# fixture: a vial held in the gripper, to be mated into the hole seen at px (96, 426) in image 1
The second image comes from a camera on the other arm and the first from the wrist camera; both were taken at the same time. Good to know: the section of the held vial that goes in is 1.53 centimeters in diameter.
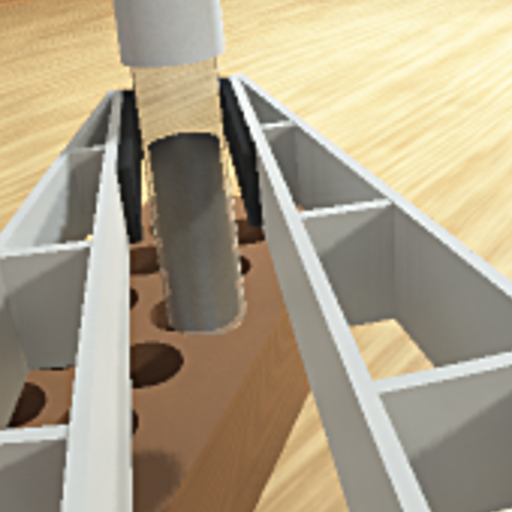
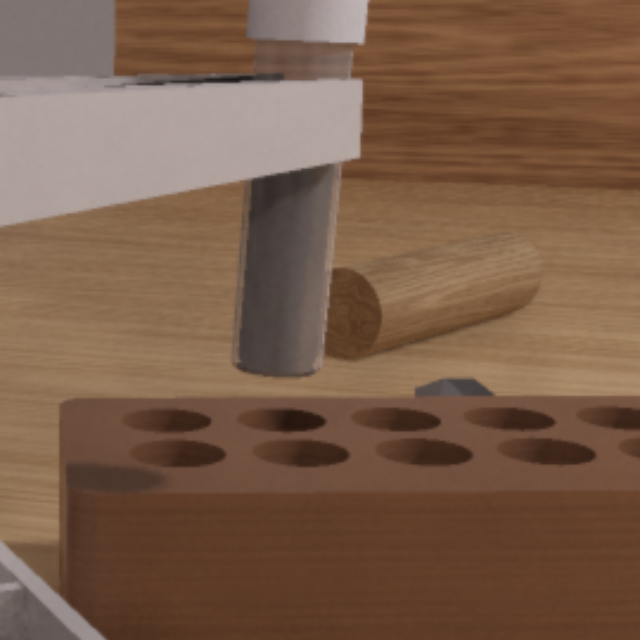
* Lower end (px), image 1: (207, 319)
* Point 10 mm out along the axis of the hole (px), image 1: (86, 388)
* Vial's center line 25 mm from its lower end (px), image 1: (191, 202)
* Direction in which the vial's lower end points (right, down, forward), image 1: [0.09, 0.96, 0.27]
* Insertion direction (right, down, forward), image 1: [0.09, 0.95, 0.31]
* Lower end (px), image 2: (275, 368)
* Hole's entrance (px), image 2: (177, 453)
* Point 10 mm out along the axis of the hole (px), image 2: (178, 401)
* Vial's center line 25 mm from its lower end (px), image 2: (289, 218)
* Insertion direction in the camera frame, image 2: [0.00, 0.93, 0.36]
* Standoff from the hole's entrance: 21.4 mm
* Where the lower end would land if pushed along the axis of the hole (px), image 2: (269, 489)
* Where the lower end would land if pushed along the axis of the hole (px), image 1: (220, 403)

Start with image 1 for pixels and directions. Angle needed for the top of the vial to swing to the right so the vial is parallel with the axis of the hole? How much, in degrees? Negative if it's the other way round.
0

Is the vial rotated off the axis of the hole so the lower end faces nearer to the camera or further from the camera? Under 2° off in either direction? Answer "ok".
Nearer

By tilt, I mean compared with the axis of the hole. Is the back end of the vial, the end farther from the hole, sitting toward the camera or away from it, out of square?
Away from it

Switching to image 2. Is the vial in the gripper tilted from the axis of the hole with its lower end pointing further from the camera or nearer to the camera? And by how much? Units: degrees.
1° nearer
